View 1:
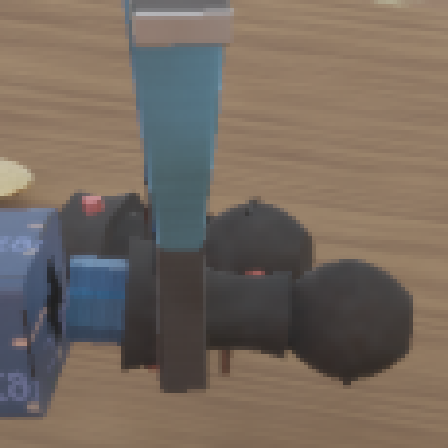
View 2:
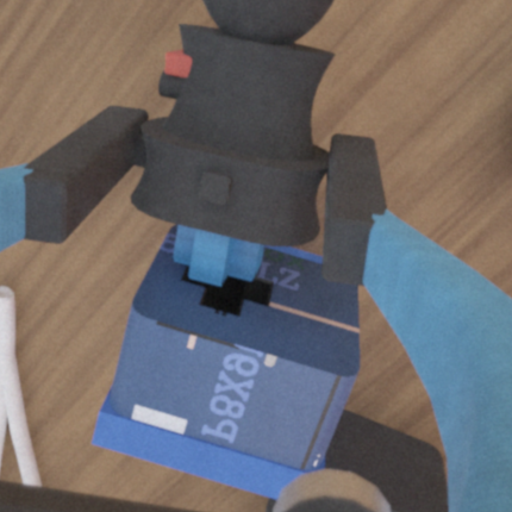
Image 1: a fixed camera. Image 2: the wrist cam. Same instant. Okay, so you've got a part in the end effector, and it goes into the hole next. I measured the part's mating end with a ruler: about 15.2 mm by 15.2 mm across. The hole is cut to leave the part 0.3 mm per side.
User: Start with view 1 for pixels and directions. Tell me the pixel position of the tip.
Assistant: (68, 298)
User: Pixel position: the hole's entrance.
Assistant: (54, 302)
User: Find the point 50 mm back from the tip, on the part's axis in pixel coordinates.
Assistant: (325, 318)
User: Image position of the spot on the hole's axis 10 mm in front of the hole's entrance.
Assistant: (105, 300)
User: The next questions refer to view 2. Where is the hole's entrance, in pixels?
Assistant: (228, 281)
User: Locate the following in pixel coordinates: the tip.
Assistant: (217, 264)
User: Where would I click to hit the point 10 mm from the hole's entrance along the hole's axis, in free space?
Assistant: (242, 236)
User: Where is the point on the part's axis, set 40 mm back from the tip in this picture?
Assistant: (254, 52)
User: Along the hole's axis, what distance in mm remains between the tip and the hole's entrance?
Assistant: 2.2 mm
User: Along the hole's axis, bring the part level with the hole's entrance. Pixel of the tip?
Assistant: (214, 274)
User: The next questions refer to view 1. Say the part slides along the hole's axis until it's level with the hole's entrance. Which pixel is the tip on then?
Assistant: (57, 299)
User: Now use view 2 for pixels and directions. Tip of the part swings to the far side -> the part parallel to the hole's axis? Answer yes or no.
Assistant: Yes
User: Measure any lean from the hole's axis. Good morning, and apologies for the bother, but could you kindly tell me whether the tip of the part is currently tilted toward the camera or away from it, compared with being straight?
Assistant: Toward
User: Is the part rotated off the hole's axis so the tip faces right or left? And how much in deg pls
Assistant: Right, 6.0°
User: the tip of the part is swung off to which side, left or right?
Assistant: right
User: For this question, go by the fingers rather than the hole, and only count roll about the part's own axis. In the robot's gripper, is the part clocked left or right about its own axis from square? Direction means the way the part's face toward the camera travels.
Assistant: Left
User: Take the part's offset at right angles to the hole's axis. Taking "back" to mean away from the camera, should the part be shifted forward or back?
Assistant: forward
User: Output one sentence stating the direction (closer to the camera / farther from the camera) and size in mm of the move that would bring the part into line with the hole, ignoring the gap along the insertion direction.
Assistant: Move it 0.7 mm closer to the camera.
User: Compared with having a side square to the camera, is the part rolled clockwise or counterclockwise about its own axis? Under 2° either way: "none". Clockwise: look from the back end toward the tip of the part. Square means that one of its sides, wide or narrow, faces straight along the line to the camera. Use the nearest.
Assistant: Clockwise
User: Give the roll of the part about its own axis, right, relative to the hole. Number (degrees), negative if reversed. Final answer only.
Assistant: -6.7
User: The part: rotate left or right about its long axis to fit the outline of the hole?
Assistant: Right
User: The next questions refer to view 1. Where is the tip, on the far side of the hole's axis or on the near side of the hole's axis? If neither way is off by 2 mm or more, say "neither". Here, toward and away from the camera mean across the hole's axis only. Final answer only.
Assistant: Far side
